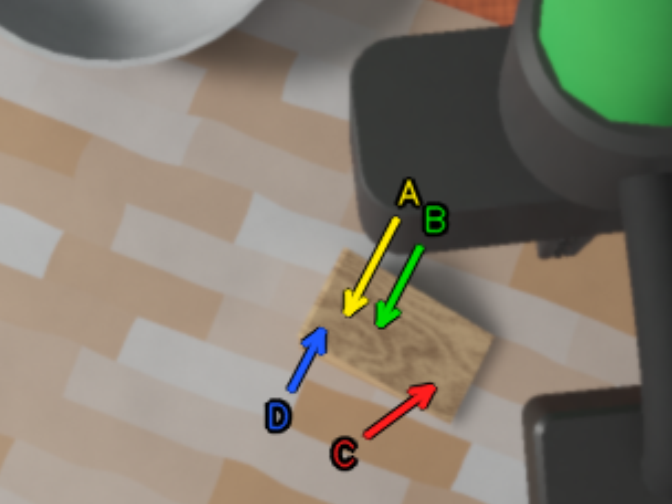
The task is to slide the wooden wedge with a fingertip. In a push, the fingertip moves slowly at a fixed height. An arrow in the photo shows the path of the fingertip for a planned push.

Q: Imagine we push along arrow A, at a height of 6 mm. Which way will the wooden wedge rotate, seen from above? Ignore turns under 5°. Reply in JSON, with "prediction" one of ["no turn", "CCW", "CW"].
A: {"prediction": "CCW"}
